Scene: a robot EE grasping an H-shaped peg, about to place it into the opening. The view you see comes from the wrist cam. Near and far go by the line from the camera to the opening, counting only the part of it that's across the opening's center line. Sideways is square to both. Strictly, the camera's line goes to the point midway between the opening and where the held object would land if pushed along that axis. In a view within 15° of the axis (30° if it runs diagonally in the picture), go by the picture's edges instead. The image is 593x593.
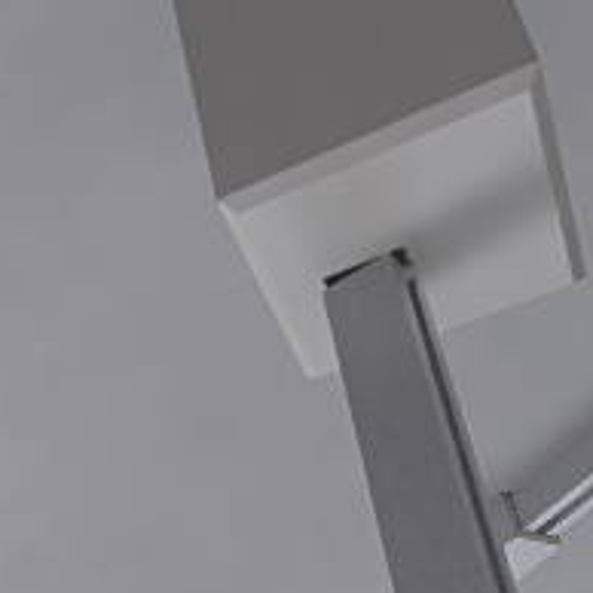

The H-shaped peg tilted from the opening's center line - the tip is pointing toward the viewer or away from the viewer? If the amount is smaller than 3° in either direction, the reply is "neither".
away
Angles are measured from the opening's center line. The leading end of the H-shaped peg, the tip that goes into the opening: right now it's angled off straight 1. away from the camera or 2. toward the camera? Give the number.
1
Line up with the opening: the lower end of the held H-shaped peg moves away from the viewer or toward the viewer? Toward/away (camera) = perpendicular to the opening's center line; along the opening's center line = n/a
away
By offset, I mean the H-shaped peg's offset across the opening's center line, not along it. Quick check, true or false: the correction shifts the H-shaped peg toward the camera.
False
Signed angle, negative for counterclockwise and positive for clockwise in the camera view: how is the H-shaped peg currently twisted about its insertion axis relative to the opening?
-14°
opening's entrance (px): x=373, y=287
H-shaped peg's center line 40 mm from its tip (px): x=439, y=534
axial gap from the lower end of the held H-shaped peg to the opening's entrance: 1.8 mm
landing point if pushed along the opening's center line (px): x=370, y=283
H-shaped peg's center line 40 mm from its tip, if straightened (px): x=449, y=552
